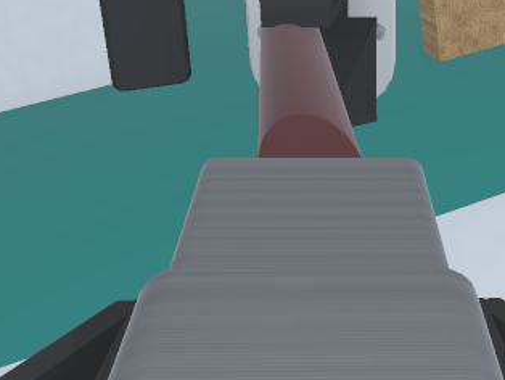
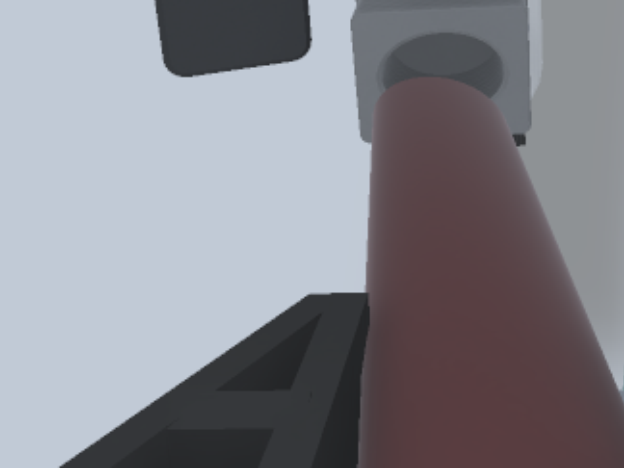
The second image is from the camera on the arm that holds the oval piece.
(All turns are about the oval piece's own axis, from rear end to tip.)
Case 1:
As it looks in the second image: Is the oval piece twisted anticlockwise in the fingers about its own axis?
No
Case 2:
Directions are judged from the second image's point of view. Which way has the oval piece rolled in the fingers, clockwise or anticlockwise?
Clockwise
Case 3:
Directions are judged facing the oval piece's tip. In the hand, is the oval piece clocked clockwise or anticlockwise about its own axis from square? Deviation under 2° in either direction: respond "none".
Anticlockwise
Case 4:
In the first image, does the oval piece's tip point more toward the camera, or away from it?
Toward
